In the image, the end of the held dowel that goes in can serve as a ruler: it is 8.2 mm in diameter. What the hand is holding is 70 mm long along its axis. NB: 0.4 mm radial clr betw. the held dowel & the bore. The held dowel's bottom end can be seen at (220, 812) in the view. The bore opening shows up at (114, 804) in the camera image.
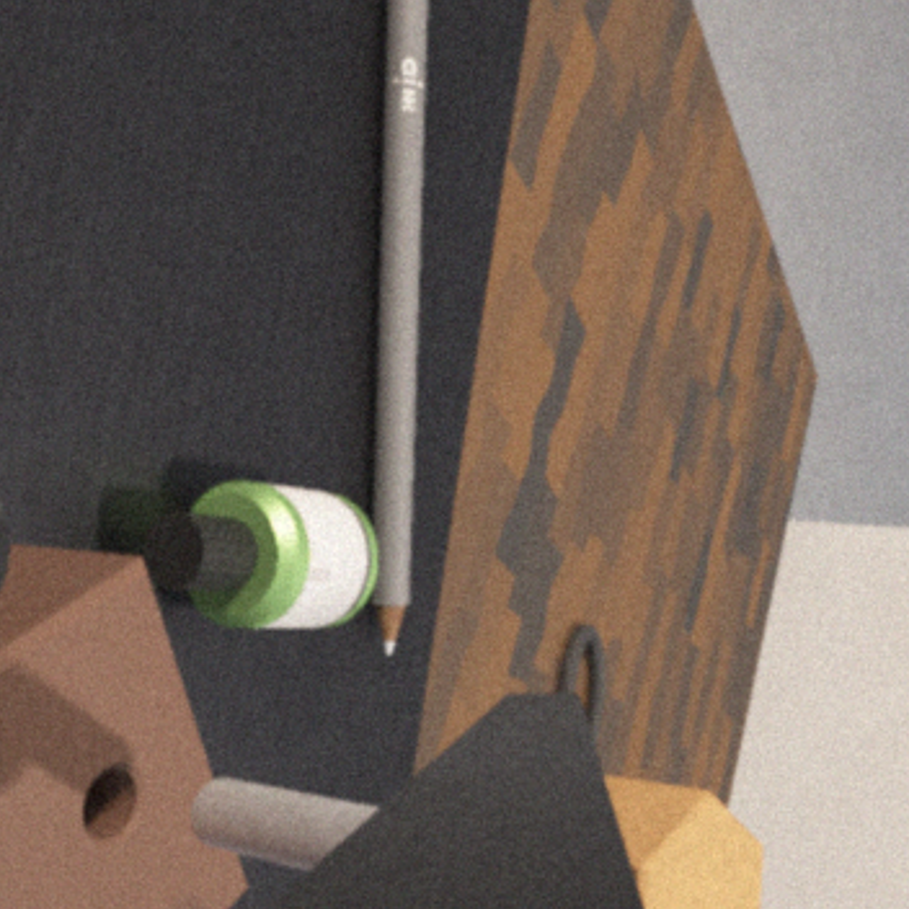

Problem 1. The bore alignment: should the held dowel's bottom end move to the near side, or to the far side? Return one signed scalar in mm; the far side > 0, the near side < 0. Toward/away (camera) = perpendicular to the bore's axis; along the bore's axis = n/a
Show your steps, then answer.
Tip at (220, 812), bore at (114, 804)
Gap along the axis ≈ 14.8 mm
Pushed straight in, it lands at (125, 794)
Its miss has a component of 8.0 px to the far side
Scale that way ≈ 5.72 px/mm
Offset = 8.0 / 5.72 = 1.4 mm
Answer: -1.4
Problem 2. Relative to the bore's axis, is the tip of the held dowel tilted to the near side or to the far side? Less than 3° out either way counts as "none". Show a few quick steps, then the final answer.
If it were straight, the held dowel would be seen about 52° from end-on
It's seen about 37° from end-on
Its tail end leans 52 - 37 = 15° to the near side, so its tip points to the far side
Answer: Far side
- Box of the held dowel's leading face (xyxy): [190, 778, 248, 846]
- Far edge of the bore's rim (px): (139, 809)
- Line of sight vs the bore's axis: 48°
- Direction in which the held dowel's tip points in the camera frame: [-0.80, -0.04, 0.60]
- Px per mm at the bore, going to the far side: 5.8
